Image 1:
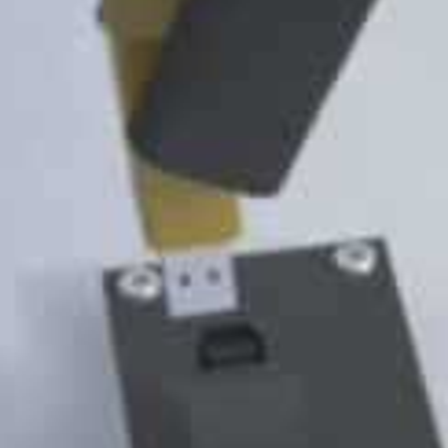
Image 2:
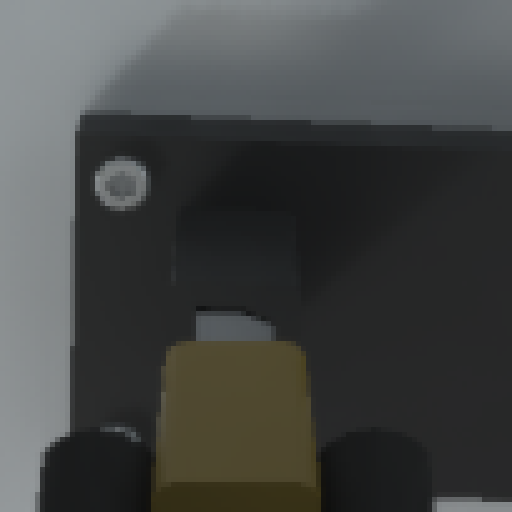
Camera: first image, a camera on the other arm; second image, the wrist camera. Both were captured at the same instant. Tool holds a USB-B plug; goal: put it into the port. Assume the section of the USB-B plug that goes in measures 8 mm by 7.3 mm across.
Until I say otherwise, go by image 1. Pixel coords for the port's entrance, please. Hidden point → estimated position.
(229, 345)
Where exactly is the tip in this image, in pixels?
(199, 294)
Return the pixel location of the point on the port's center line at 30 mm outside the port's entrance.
(203, 151)
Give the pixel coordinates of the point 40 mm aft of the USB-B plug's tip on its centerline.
(157, 8)
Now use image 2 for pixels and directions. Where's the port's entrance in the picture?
(232, 348)
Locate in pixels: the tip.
(235, 353)
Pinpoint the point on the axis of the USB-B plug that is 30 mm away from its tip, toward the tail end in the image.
(235, 490)
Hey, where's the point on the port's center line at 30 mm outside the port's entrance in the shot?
(233, 476)
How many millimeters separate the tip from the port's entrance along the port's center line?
9 mm
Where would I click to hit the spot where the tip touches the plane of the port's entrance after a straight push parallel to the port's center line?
(235, 321)
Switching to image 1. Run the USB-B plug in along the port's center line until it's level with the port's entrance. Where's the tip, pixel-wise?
(207, 348)
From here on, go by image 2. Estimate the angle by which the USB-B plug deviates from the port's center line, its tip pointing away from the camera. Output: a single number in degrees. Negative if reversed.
0
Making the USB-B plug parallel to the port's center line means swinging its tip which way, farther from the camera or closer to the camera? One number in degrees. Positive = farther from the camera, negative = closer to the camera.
0
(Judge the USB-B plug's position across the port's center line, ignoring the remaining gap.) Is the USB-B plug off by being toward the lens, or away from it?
Toward the lens, 3 mm.
